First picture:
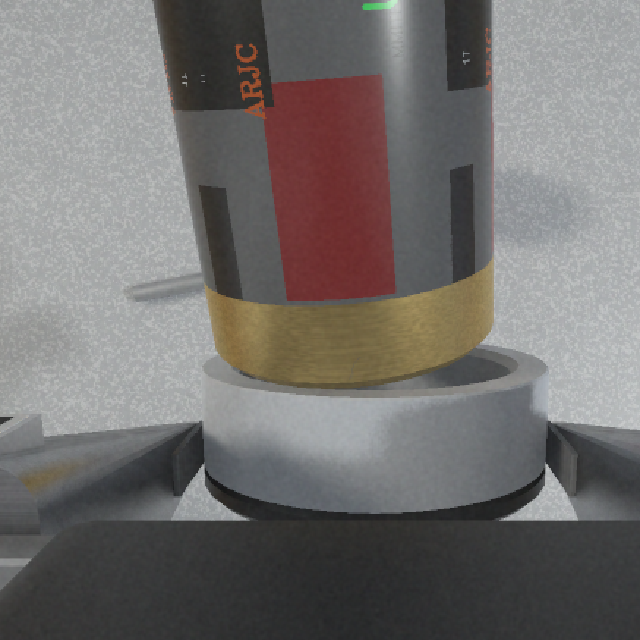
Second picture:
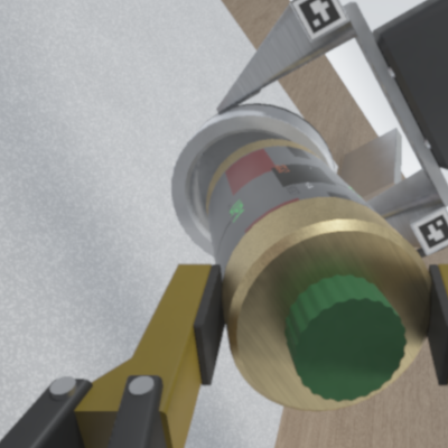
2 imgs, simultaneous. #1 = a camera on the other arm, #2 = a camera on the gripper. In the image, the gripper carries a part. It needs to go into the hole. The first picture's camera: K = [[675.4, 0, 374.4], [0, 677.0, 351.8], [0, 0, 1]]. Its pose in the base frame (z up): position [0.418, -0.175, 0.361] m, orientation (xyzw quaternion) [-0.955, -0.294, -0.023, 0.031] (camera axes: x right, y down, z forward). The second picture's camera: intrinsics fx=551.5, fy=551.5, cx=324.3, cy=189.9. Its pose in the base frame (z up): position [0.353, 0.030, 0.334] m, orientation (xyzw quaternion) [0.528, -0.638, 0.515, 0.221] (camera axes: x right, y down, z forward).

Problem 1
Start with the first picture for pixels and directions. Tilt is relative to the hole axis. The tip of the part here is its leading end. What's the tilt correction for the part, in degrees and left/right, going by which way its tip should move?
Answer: 4° left

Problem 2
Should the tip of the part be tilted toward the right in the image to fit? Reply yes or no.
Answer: no

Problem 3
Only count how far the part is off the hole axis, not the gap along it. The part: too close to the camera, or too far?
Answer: Too close

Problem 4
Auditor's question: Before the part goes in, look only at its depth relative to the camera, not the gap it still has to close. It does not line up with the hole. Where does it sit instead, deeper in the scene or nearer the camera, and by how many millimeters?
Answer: Nearer the camera, 7.2 mm

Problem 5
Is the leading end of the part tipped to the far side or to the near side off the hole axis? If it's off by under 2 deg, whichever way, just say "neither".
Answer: Far side

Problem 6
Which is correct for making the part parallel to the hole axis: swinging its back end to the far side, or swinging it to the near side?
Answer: Far side

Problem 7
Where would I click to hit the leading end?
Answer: (354, 331)

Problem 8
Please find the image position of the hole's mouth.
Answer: (374, 360)

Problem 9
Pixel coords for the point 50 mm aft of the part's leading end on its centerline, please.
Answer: (329, 52)

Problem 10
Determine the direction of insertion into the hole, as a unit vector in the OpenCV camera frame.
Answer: [0.00, 0.99, 0.16]

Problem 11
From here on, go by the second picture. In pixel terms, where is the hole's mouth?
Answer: (253, 195)

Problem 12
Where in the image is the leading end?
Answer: (271, 201)

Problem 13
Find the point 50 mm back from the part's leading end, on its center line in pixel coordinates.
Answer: (296, 247)

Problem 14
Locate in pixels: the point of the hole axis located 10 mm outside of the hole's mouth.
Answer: (250, 204)

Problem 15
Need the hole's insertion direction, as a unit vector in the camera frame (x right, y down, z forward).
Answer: [0.00, -0.35, 0.94]

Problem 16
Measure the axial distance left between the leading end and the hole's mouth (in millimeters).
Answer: 6.9 mm

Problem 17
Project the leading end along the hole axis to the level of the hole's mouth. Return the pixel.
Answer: (273, 195)

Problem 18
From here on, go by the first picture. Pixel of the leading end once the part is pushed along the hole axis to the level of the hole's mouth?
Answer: (354, 366)
